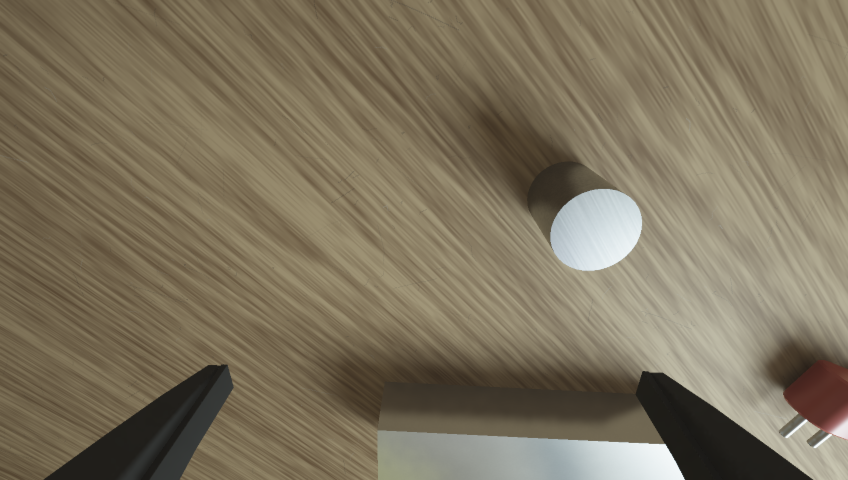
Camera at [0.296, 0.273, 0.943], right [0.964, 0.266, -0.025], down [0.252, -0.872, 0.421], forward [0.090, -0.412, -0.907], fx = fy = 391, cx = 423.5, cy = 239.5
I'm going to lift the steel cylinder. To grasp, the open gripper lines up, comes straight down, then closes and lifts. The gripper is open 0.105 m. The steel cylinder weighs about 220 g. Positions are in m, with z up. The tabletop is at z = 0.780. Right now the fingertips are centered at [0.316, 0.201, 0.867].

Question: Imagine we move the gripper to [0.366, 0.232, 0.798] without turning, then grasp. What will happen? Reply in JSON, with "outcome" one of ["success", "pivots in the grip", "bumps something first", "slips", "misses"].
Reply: {"outcome": "success"}

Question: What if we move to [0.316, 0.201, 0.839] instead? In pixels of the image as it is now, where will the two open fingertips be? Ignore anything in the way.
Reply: [271, 313] and [597, 317]
